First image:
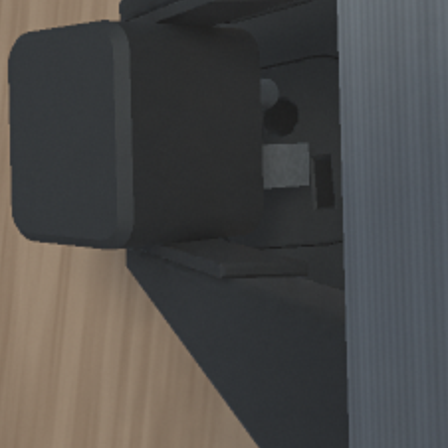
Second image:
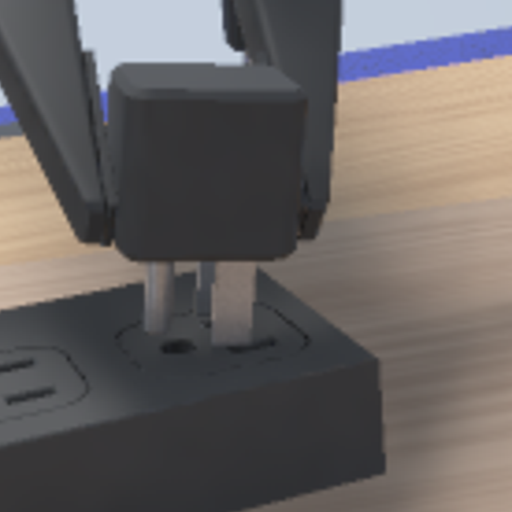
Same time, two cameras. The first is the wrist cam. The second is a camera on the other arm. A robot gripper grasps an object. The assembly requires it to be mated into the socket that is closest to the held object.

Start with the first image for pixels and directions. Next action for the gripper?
Tilt the object's rear end 8° toward the top of the picture, pivoting on its tip. Twist it 8° anticlockwise, as seen from its rear end. Shift the object 3.1 mm toward the bottom of the picture and 1.5 mm nearer to the camera. Then guide it straight in.
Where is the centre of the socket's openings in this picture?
x=281, y=154
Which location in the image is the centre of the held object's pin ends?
x=268, y=131
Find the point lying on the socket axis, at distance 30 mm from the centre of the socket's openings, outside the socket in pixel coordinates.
x=153, y=130
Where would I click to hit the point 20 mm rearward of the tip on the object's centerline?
x=180, y=133
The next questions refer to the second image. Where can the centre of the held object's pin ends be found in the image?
x=191, y=330
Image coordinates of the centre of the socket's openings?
x=210, y=338
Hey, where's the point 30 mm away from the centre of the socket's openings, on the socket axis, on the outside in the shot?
x=196, y=168
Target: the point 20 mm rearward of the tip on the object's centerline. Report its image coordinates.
x=198, y=216
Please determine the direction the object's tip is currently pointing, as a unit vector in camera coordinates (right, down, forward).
[-0.05, 0.98, 0.21]
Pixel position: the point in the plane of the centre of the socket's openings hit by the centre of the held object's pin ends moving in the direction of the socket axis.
x=192, y=344
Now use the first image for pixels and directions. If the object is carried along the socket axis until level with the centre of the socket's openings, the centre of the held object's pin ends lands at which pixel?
x=277, y=133
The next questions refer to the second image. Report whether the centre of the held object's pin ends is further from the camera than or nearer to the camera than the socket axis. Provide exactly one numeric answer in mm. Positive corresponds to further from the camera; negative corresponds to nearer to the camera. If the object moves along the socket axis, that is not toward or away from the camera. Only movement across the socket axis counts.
-1.6
